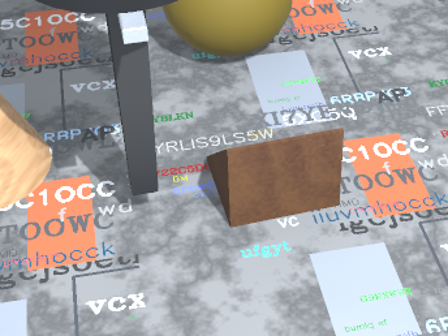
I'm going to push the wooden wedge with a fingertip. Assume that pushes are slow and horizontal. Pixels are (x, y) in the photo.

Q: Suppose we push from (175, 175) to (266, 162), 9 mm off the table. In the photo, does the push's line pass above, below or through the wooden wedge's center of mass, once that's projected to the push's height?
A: Above it

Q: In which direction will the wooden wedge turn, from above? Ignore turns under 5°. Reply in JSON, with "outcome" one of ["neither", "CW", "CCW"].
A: {"outcome": "CW"}
